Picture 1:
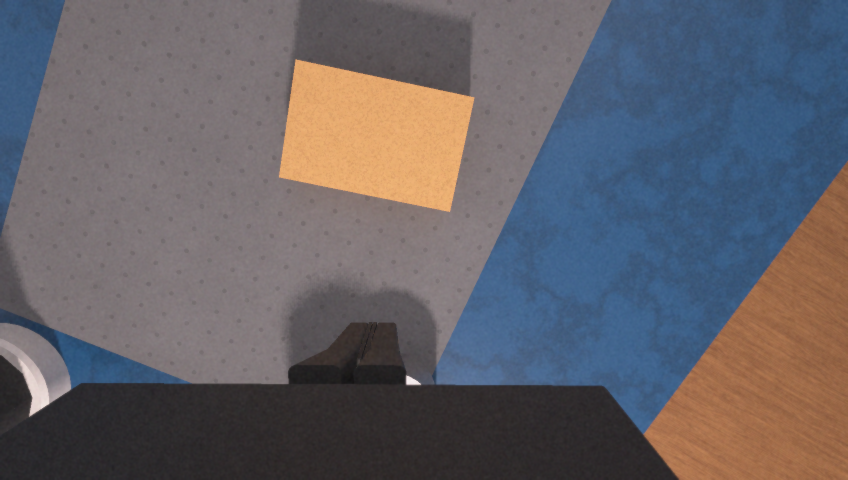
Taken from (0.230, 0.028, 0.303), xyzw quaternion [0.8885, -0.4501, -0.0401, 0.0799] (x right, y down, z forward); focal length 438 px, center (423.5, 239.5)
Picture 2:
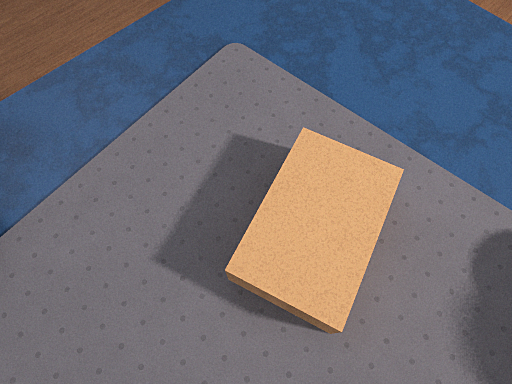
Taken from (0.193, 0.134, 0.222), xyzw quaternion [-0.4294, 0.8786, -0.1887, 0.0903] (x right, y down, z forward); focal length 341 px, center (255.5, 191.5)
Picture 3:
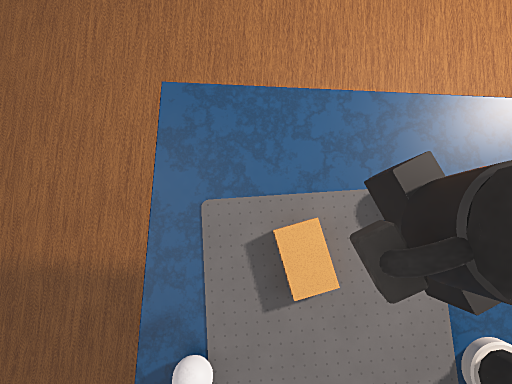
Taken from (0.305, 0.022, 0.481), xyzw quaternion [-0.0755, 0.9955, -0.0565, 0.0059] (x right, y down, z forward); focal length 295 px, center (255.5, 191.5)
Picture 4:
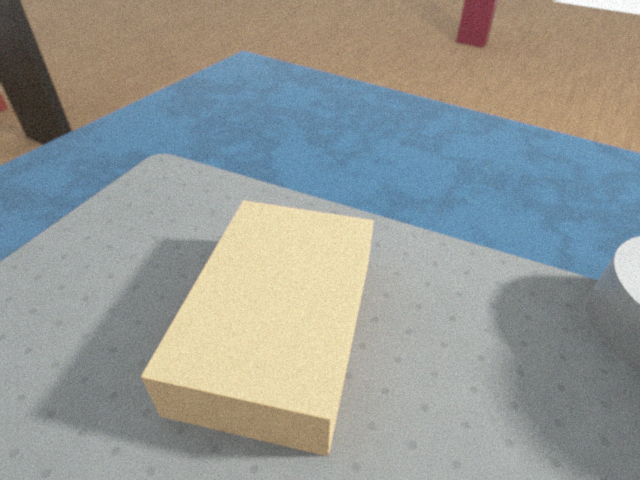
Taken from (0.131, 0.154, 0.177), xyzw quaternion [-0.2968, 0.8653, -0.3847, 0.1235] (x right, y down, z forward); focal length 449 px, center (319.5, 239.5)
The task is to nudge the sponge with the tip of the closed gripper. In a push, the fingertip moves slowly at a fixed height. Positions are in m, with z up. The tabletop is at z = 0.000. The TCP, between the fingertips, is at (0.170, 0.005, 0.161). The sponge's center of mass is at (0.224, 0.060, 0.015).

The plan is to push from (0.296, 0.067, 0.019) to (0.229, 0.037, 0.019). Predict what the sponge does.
It slides, and turns clockwise by about 30° (seen from above).
